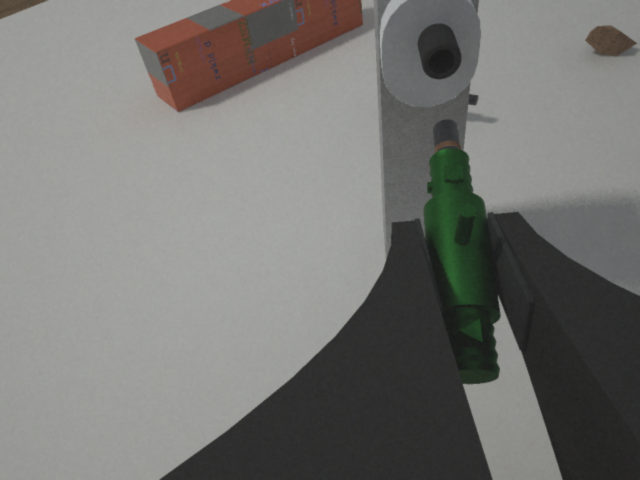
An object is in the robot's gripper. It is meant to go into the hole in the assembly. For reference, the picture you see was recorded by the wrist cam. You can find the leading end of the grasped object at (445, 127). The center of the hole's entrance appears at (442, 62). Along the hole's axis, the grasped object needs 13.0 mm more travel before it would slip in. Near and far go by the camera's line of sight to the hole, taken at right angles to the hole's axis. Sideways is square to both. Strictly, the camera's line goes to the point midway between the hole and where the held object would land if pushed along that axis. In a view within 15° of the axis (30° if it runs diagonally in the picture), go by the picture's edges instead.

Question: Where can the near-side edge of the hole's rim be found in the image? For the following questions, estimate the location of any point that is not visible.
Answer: (439, 50)
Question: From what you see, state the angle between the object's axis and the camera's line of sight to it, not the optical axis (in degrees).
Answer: 47 degrees
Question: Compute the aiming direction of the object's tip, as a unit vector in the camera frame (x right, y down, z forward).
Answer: [0.05, -0.86, 0.51]
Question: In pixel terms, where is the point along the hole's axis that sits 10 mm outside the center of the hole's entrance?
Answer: (448, 85)
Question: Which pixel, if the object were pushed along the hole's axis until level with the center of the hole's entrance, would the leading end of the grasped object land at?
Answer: (437, 95)
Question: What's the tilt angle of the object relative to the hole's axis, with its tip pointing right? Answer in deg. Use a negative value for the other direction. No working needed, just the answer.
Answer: 6
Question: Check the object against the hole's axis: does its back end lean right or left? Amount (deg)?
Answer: Left, 6 degrees
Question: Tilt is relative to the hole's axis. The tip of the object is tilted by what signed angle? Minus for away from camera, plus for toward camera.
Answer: +12°
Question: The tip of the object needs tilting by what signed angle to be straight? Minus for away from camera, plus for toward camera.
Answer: -12°
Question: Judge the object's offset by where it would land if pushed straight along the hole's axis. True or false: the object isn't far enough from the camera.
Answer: False
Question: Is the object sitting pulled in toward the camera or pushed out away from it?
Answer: Pushed out away from the camera, 7.4 mm.
